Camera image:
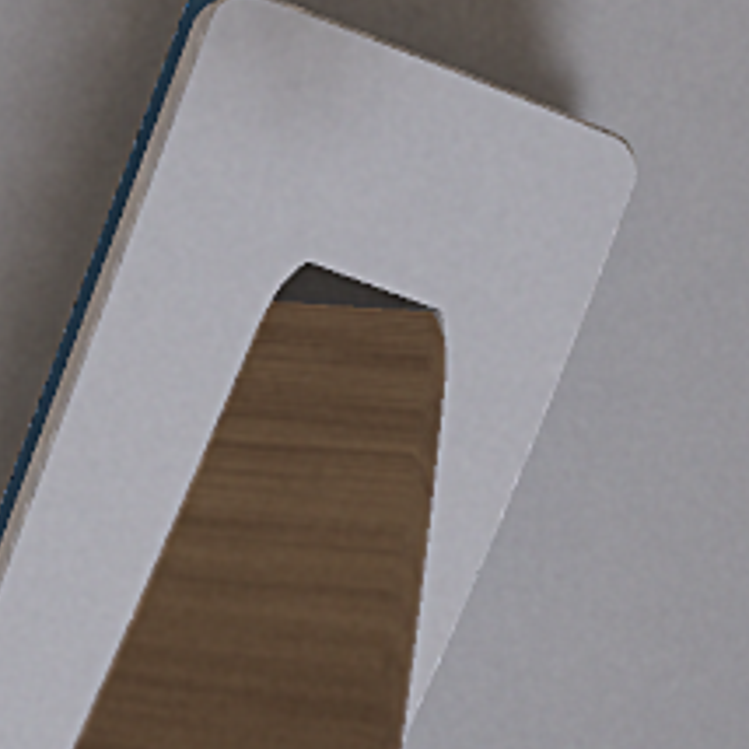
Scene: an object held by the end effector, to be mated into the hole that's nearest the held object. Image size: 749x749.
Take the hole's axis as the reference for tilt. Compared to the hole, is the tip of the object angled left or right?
Right.
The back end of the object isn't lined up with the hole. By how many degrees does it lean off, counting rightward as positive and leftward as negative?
-14°
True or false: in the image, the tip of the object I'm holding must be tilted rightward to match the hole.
False
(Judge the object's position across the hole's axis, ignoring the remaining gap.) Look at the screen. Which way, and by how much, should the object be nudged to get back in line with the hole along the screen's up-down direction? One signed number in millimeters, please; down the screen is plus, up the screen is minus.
+2.8 mm
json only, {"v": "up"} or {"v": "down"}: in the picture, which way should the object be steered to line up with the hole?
{"v": "down"}
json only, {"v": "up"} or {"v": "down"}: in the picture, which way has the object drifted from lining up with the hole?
{"v": "up"}
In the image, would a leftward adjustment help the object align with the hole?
No
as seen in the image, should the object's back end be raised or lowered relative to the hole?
it should be raised.
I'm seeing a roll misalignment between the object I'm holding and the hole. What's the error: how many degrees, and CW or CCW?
20° CCW
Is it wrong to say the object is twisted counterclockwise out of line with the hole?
No
